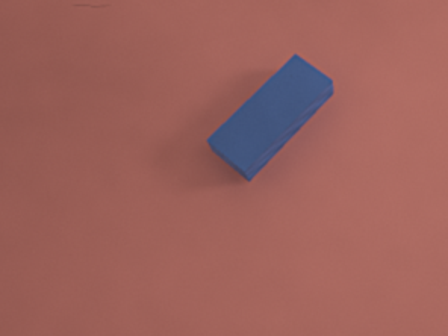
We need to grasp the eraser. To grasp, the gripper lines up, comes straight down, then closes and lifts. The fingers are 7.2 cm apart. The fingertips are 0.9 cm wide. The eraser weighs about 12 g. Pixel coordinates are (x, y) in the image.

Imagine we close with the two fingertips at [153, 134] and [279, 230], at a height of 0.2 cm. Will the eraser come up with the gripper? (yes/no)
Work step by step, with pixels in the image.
Way in: clear.
Between the pads: nothing. They close 0.4 cm to the side of it.
Answer: no
